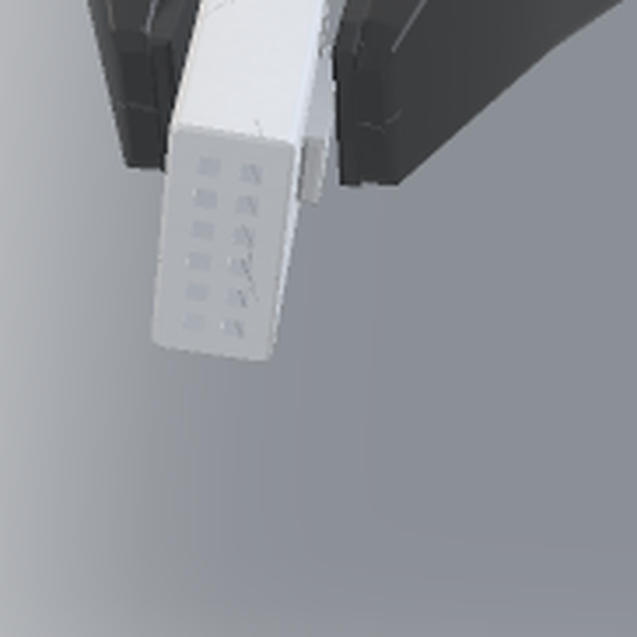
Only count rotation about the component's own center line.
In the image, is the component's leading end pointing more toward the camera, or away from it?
Toward

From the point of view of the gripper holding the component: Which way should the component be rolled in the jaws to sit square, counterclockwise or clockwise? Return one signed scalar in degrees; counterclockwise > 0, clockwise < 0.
-9
